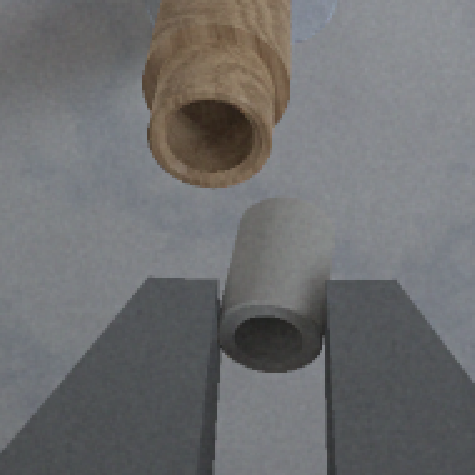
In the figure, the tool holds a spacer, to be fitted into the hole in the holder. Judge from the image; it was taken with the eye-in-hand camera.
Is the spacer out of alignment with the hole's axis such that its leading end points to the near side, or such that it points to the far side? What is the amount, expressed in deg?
Near side, 1°
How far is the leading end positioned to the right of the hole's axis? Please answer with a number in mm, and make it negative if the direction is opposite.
9.1
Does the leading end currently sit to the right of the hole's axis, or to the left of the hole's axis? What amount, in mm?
Right, 9.1 mm
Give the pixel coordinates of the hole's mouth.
(209, 141)
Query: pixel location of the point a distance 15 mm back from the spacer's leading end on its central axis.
(269, 333)
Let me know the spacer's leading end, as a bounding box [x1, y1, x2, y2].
[239, 196, 335, 268]
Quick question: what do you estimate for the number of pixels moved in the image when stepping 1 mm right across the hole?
8.6
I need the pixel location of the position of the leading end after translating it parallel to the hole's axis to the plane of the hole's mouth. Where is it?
(287, 145)
